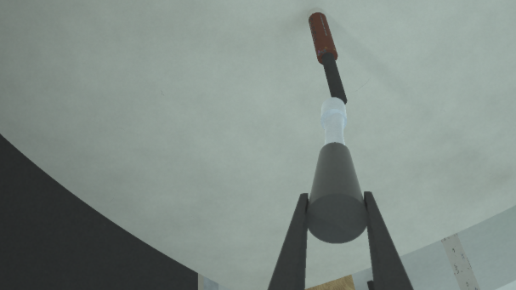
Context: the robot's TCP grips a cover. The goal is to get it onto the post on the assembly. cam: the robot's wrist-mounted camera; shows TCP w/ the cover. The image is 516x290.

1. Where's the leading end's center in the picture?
[333, 108]
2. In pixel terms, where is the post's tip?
[340, 101]
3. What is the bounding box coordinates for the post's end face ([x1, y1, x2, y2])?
[332, 95, 347, 107]
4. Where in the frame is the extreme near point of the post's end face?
[338, 96]
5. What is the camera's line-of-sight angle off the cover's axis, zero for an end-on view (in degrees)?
19
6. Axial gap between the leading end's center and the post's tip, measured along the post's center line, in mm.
5.9 mm
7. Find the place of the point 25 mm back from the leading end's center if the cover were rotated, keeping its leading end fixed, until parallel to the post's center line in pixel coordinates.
[341, 141]
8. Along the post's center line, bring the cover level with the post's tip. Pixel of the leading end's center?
[331, 101]
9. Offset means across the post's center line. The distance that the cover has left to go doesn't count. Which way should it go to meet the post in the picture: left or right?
Right
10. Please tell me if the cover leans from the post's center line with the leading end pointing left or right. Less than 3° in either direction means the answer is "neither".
right
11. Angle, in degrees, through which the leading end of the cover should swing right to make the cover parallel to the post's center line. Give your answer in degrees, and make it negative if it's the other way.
-4
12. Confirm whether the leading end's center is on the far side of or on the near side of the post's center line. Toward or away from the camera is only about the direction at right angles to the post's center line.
near side
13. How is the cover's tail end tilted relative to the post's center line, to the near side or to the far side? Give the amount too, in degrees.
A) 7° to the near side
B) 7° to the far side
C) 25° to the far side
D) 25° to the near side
D
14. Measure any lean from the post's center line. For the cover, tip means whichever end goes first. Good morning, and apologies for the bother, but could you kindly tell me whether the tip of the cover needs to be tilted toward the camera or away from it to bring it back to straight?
Toward
